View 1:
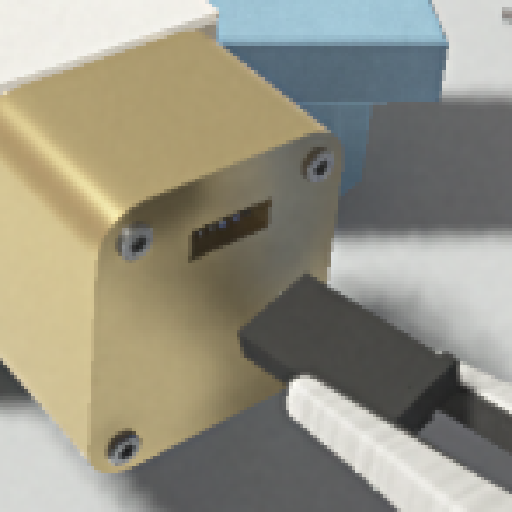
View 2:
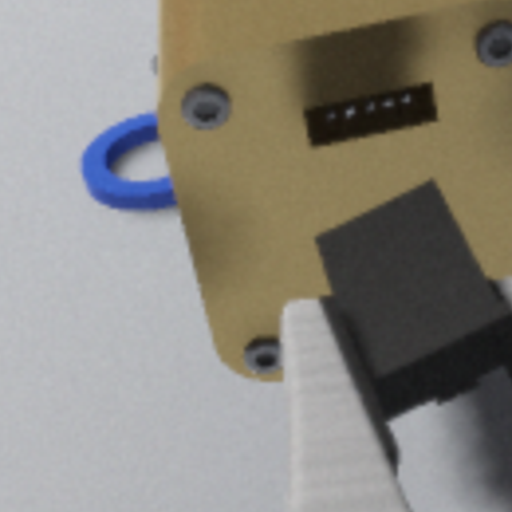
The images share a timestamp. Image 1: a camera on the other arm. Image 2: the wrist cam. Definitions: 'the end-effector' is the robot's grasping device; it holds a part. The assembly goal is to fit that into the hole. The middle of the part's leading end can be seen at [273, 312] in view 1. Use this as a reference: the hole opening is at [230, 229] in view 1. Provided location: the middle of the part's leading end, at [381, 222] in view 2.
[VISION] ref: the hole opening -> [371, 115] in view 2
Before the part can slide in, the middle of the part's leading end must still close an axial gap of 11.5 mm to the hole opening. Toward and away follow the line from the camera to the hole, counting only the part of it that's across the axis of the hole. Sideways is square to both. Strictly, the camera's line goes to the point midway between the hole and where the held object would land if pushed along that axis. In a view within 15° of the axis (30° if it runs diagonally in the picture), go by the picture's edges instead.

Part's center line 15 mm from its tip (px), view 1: [356, 366]
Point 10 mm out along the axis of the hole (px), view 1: [276, 271]
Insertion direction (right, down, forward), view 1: [-0.61, -0.42, 0.67]
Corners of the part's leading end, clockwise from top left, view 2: [312, 235], [432, 176], [449, 209], [330, 268]
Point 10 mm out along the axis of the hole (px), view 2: [383, 170]
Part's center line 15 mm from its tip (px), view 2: [415, 302]
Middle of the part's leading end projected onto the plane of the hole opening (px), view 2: [368, 158]
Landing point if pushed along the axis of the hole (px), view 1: [221, 263]
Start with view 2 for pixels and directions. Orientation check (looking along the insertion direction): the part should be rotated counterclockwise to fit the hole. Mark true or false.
False
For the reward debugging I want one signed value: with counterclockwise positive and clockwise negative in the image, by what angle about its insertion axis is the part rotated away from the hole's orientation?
14.1°
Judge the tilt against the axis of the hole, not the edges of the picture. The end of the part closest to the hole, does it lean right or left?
It leans left.
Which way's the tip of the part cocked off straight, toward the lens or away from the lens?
Away
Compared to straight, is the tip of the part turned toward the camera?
No
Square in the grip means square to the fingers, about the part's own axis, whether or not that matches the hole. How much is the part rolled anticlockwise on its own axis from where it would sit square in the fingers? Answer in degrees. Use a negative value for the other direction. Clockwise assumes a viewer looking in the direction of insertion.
27.8
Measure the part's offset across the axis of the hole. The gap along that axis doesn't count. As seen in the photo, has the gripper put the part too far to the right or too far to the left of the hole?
It has put it too far to the left.
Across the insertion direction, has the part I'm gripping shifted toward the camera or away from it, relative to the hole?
It has shifted away from the camera.
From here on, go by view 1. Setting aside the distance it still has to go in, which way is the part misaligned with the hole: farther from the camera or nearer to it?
Farther
